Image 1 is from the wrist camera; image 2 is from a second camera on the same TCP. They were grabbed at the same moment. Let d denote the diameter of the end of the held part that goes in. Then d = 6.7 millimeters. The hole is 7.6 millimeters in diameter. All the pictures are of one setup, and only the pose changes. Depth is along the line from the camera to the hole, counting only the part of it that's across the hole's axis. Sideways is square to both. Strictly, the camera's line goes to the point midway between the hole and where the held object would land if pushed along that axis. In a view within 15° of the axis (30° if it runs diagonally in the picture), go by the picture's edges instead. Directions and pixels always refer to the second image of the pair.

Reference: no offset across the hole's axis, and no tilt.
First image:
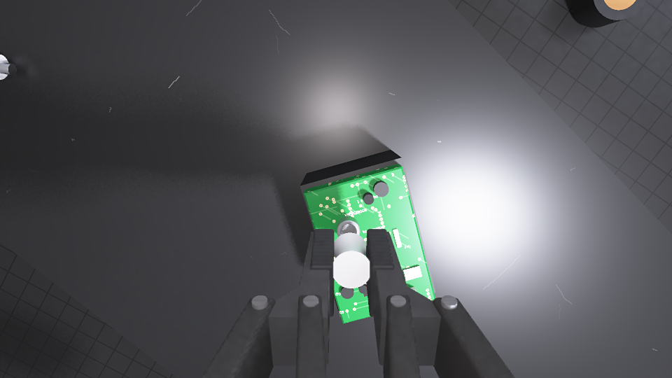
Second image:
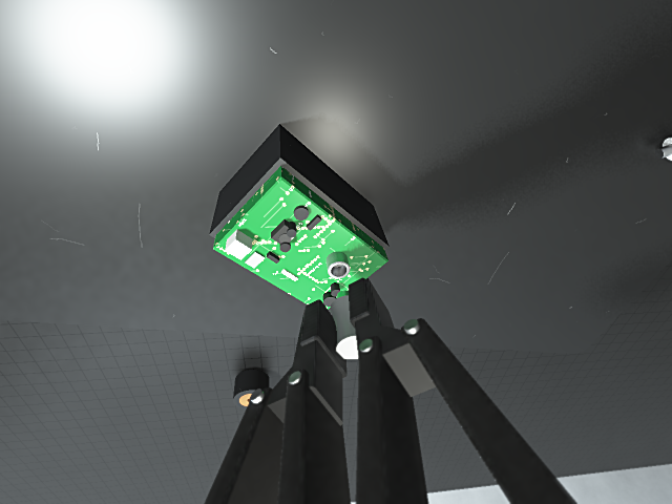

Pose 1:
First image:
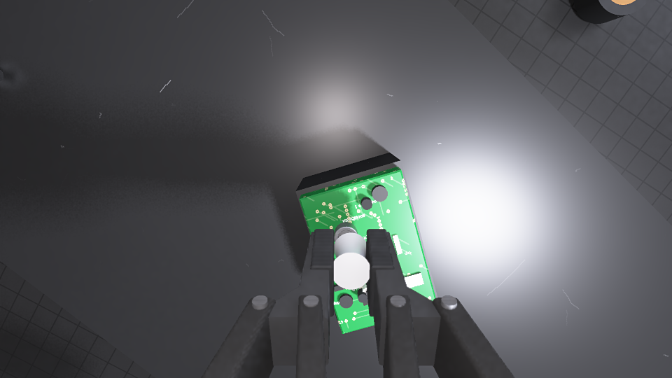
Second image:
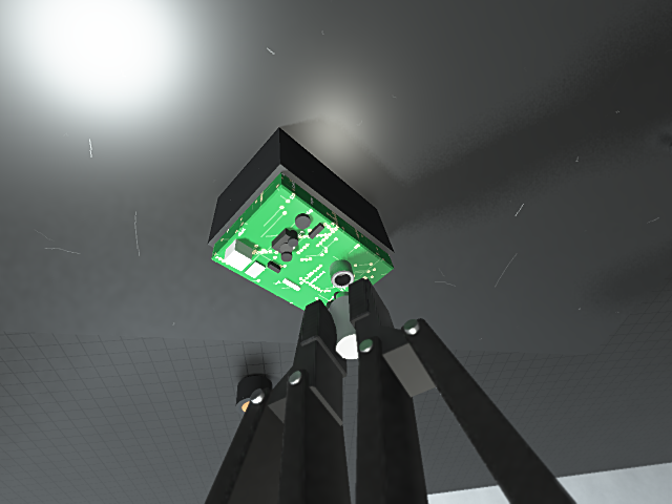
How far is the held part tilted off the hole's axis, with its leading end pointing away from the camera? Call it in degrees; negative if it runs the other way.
+3
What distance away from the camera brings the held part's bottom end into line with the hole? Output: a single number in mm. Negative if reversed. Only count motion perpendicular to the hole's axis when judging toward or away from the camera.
-1.4
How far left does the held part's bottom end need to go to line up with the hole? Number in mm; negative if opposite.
-1.4
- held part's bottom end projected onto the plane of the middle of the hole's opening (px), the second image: (340, 282)

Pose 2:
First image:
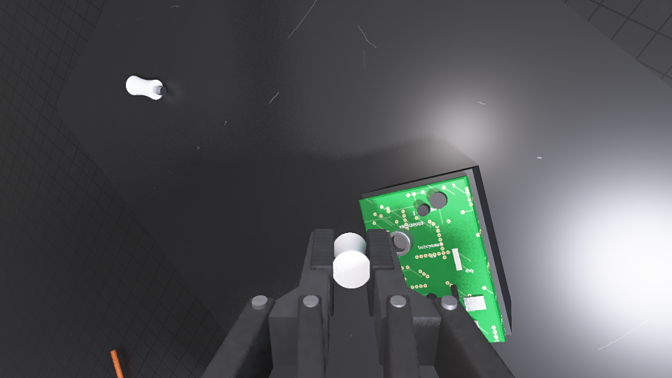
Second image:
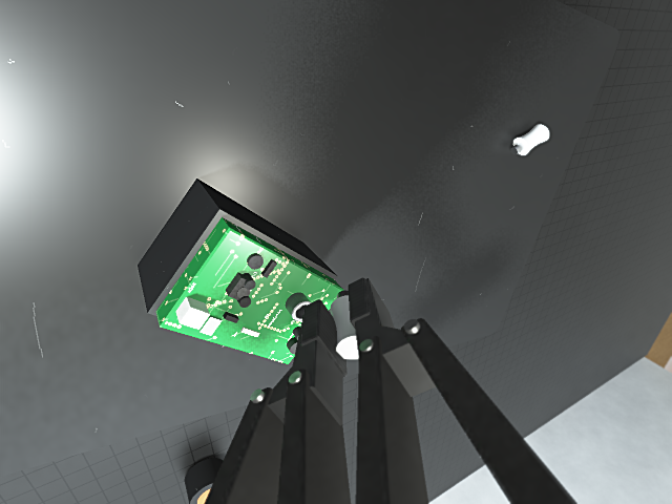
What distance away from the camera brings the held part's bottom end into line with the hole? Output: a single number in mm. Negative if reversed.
+0.3
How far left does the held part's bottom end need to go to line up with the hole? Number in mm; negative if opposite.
+18.8
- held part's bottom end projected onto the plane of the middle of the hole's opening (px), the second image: (333, 284)

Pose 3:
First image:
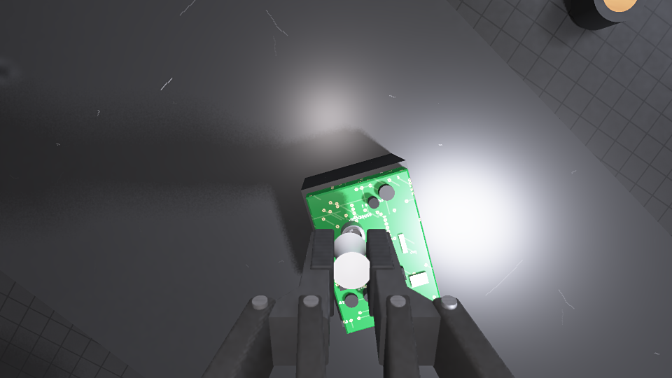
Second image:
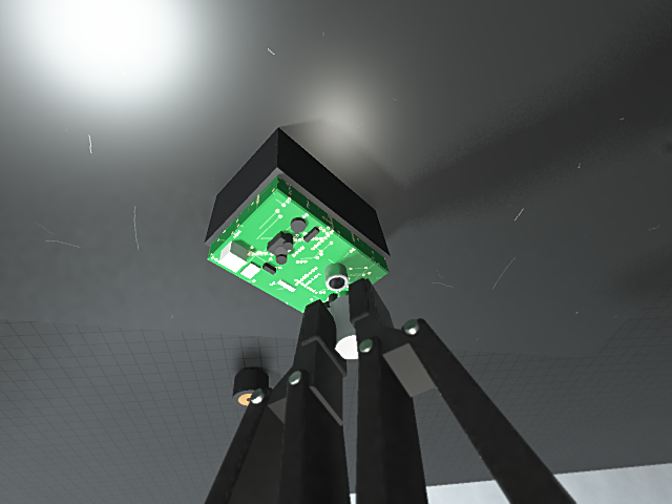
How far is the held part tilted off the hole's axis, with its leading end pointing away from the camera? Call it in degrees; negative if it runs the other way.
+3
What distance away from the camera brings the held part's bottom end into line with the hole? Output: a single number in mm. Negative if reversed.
+0.8
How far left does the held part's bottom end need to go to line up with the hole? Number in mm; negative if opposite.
+2.5
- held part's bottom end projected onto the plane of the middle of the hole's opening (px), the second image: (342, 281)

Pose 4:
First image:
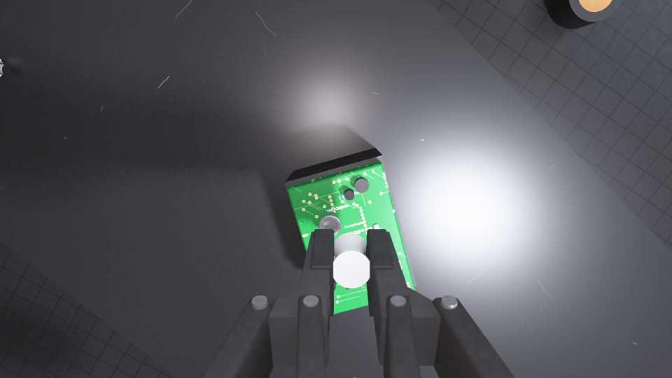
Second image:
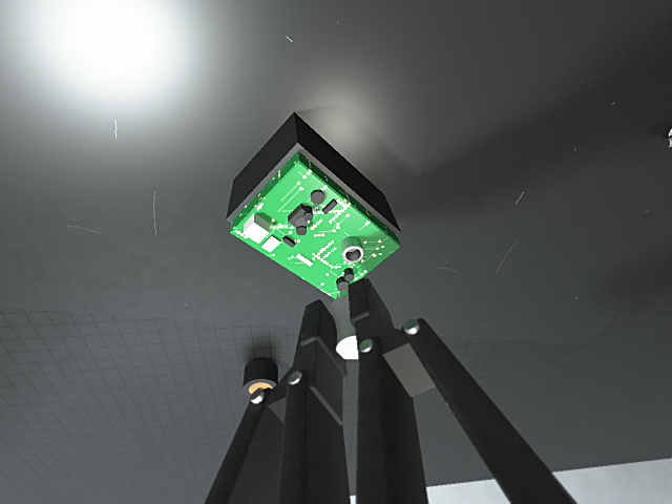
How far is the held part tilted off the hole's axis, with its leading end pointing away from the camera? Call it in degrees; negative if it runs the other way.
0
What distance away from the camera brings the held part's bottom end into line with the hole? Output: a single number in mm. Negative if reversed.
-2.2
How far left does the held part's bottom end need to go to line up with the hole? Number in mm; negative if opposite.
-8.6
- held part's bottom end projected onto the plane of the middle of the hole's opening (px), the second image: (337, 262)
